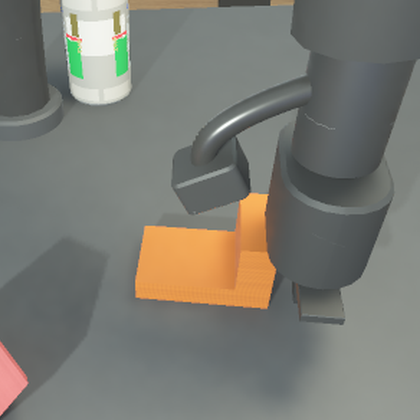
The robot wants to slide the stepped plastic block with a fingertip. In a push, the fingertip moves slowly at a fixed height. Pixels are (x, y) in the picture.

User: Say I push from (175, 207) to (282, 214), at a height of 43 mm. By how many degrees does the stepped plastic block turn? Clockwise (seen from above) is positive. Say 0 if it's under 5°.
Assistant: 25
